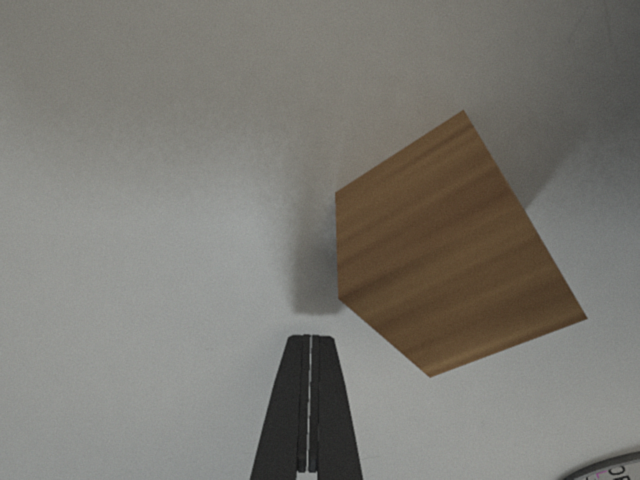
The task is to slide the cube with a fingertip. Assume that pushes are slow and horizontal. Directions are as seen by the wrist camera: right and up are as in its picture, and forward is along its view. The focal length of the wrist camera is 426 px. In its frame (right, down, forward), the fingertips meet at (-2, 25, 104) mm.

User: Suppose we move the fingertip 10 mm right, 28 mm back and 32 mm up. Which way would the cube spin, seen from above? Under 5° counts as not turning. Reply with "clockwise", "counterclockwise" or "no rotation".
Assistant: clockwise

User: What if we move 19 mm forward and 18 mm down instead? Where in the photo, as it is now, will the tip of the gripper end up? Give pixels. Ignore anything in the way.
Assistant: (312, 388)
